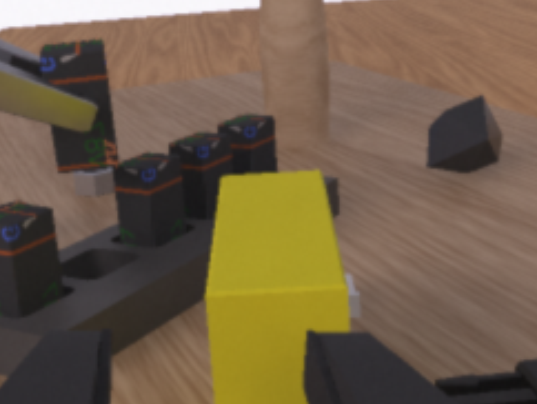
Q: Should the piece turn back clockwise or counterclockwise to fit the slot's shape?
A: counterclockwise

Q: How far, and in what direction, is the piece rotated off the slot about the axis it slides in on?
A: 50 degrees clockwise

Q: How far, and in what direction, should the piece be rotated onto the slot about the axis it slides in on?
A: 50 degrees counterclockwise

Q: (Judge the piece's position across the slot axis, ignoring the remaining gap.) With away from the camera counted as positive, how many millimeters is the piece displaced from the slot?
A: 4.8 mm

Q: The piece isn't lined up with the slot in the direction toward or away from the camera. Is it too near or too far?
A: Too far

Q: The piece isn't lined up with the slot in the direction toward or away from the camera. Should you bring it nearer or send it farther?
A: Nearer

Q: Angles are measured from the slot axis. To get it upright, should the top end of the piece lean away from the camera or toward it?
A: away

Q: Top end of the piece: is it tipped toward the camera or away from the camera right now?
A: toward

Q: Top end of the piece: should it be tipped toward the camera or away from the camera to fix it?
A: away

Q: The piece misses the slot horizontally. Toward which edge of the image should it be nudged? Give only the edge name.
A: left

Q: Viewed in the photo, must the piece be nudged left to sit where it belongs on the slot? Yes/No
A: Yes

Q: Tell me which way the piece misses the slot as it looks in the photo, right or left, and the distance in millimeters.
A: Right, 1.8 millimeters
